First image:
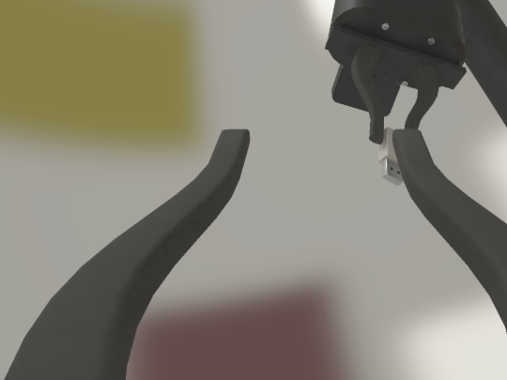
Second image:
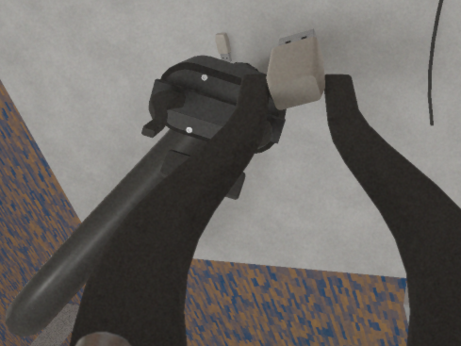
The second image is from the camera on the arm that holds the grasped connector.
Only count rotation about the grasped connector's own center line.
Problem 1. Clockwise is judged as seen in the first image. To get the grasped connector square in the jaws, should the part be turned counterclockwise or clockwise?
Counterclockwise
